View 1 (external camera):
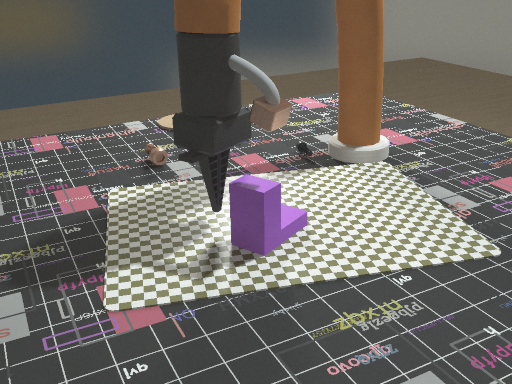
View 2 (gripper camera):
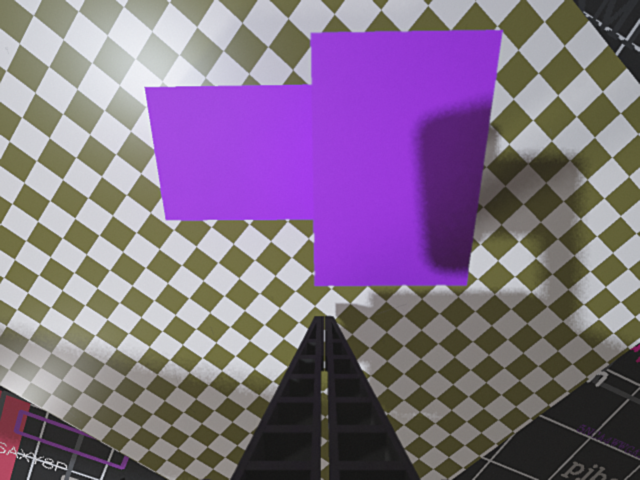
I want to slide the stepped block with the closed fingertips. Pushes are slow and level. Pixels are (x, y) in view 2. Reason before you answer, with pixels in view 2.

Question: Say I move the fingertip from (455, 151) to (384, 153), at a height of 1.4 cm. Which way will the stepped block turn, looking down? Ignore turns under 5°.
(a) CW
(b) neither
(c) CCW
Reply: Center of mass: (323, 158)
The line of the push goes through the center of mass.
That leaves almost no lever to turn it.
Answer: b
